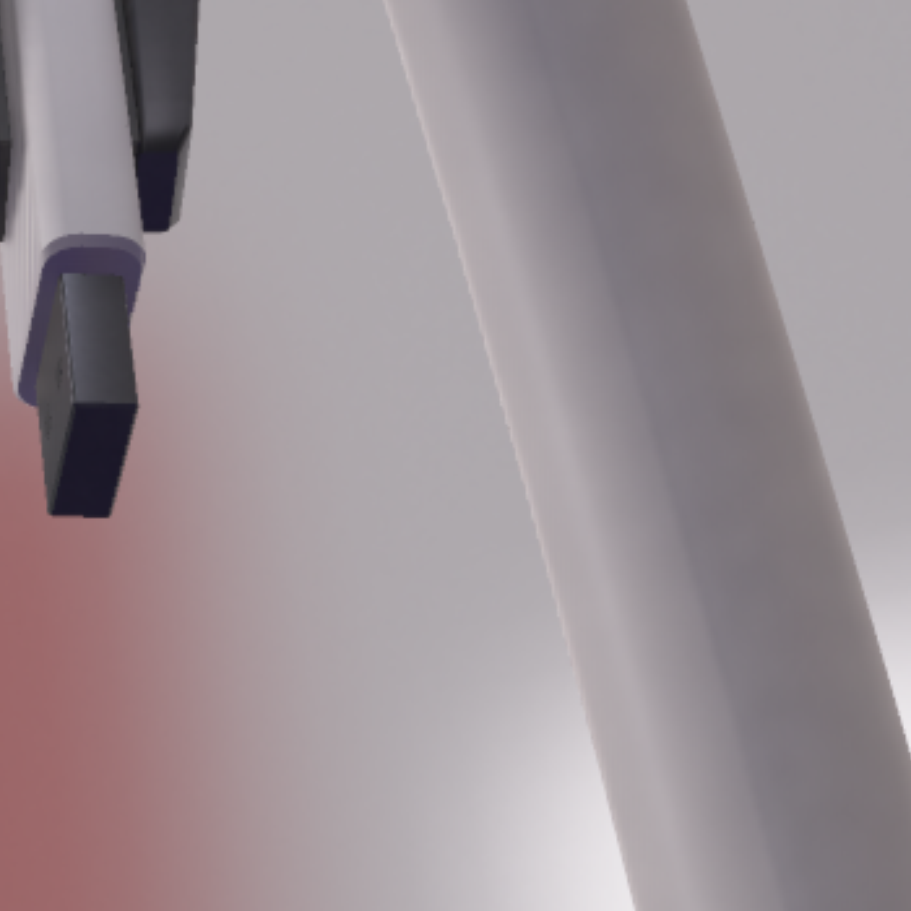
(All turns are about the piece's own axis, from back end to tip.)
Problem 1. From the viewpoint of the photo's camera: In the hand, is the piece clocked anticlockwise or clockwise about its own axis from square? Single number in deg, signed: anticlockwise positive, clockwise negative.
-5
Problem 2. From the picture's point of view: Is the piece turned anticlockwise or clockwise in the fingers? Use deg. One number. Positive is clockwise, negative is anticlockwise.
5
